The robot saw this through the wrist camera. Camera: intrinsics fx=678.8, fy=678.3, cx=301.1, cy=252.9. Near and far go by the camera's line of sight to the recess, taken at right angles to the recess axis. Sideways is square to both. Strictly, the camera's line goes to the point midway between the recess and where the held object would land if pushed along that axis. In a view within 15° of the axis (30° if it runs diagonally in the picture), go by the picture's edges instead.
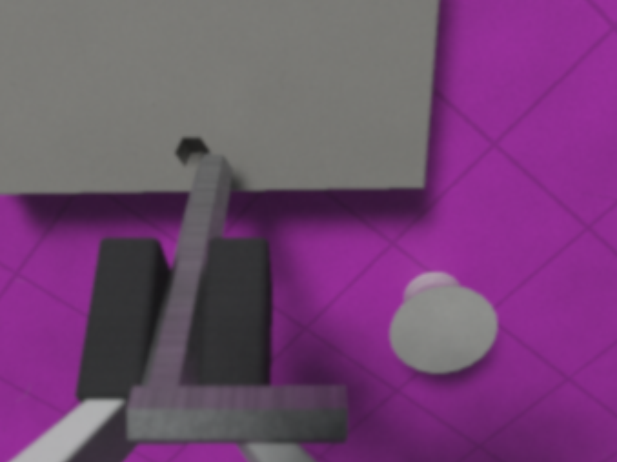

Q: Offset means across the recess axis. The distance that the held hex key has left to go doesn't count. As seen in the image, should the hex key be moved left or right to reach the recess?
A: Left
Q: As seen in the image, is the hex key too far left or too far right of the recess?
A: Too far right
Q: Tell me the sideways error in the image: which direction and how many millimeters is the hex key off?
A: Right, 6.0 mm
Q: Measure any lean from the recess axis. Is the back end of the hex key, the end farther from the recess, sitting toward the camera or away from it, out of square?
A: Away from it
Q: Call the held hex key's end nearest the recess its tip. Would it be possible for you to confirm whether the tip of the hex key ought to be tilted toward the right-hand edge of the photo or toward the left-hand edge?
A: It ought to be tilted toward the right-hand edge.
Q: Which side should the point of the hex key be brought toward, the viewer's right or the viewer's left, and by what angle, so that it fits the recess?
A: The viewer's right, 2°
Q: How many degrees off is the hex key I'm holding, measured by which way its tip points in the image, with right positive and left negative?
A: -2°
